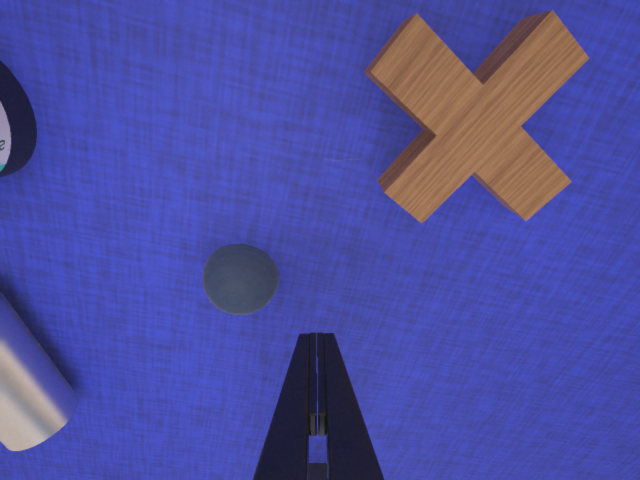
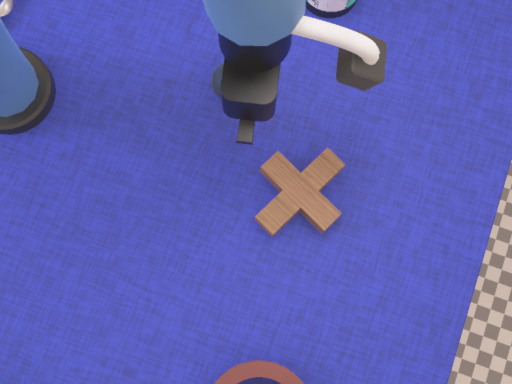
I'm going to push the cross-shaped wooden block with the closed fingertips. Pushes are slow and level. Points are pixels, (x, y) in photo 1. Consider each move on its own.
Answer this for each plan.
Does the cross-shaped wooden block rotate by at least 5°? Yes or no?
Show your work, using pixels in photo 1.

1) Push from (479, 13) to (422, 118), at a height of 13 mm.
Center of mass: (468, 127)
Looking along the push, its line passes 22 mm right of the center of mass.
Pushing on the right turns it counterclockwise.
Answer: Yes

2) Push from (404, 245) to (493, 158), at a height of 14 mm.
Center of mass: (468, 127)
Looking along the push, its line passes 17 mm right of the center of mass.
Pushing on the right turns it counterclockwise.
Answer: Yes
